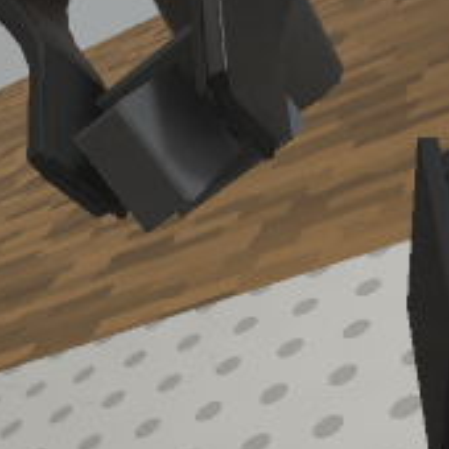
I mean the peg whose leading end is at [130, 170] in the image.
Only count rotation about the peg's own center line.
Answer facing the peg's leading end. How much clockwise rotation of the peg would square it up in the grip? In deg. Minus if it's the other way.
13

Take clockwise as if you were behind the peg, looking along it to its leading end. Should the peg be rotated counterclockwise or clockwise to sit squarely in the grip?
Counterclockwise

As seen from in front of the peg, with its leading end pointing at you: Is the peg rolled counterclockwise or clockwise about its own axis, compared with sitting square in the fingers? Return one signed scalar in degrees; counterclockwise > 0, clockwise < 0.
13

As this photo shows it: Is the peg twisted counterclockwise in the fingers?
Yes
